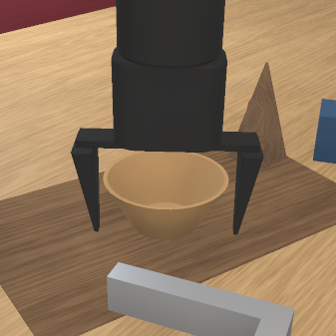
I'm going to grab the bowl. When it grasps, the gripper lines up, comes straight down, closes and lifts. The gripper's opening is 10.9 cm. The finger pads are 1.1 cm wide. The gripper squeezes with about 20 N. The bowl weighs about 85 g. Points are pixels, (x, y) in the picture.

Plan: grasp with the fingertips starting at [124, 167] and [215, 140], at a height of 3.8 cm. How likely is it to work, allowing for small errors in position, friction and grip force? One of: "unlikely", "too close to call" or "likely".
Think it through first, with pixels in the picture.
Way in: a finger hits the bowl at [121, 158].
Answer: unlikely
